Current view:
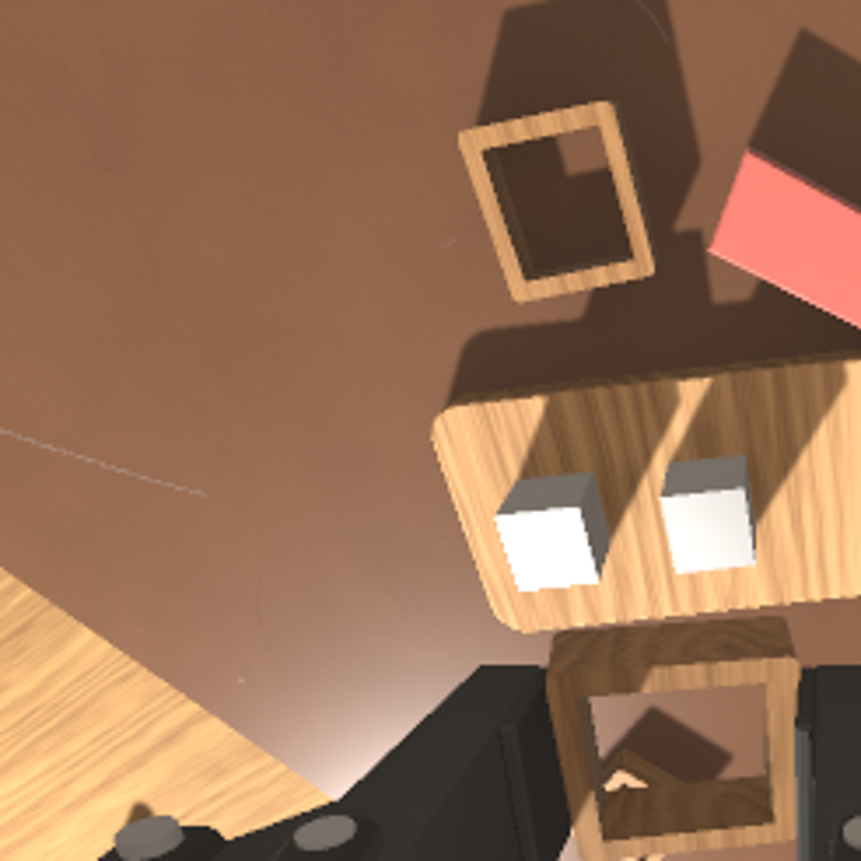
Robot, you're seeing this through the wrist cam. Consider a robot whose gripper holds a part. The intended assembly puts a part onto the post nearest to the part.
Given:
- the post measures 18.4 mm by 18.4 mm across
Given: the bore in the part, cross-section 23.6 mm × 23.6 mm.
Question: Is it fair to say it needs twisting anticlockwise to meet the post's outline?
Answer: Yes
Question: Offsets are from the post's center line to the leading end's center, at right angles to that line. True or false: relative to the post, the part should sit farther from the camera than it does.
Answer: True
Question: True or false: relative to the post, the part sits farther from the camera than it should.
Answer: False
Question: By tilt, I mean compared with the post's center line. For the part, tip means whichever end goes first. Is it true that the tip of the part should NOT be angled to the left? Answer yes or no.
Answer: yes
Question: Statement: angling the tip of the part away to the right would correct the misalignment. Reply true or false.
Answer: true
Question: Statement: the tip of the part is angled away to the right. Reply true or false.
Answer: false
